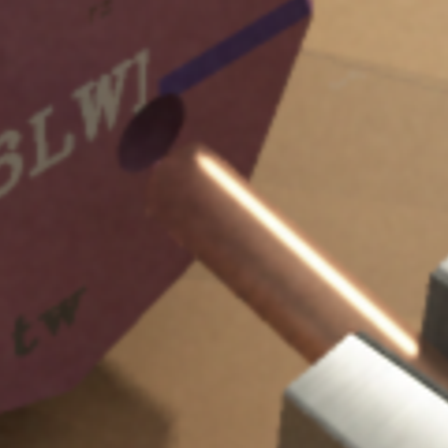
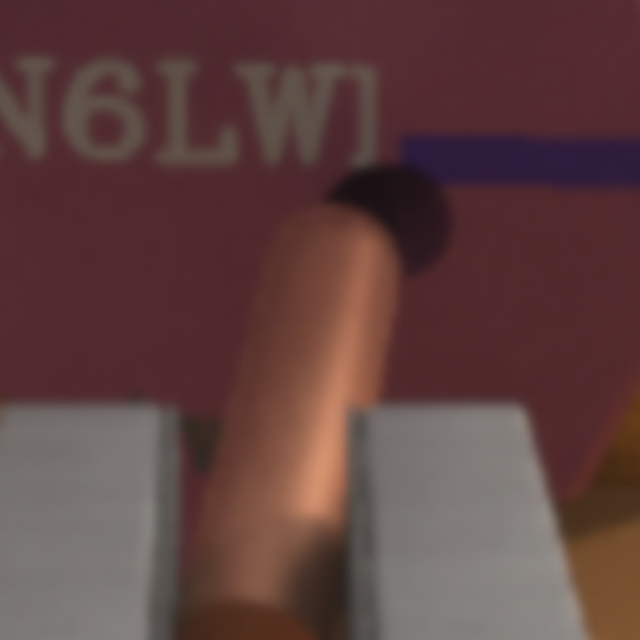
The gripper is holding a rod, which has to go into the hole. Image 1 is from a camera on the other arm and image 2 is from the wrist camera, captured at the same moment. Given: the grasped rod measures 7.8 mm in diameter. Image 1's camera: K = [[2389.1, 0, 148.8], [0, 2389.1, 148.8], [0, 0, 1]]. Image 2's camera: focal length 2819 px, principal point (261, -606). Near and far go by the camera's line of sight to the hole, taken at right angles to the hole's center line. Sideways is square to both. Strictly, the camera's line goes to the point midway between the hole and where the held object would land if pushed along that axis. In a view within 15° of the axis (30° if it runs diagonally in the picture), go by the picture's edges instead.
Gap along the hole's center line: 6.8 mm
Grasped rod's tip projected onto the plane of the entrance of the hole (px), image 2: (336, 203)
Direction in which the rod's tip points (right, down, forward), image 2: [0.14, -0.24, 0.96]
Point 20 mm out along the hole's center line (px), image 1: (313, 255)
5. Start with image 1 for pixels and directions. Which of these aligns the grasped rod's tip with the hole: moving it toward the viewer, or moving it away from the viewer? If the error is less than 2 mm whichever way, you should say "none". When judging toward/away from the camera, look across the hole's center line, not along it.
Away
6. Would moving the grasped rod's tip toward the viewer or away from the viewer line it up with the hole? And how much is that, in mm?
Away, 2.8 mm
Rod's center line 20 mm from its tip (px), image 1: (330, 318)
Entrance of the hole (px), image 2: (387, 221)
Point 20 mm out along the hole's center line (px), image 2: (385, 418)
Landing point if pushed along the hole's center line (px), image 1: (125, 140)
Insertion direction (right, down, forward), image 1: [-0.68, -0.52, 0.52]
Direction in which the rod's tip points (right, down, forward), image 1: [-0.61, -0.55, 0.57]
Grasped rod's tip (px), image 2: (333, 264)
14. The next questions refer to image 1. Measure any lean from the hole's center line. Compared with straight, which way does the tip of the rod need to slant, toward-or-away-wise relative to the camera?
Toward the camera
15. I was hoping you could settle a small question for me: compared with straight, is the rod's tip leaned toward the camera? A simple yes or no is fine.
No
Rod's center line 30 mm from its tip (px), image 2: (262, 596)
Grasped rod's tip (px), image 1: (178, 180)
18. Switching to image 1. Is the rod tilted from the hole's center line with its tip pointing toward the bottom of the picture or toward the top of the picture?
Up
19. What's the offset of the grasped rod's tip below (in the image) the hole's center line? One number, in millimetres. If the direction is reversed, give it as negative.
1.8
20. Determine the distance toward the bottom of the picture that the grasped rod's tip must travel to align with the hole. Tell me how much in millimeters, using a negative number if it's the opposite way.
-1.8
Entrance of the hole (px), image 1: (151, 133)
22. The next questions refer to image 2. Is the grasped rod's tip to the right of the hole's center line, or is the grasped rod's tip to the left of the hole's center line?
Left
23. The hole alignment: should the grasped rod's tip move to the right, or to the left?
Right
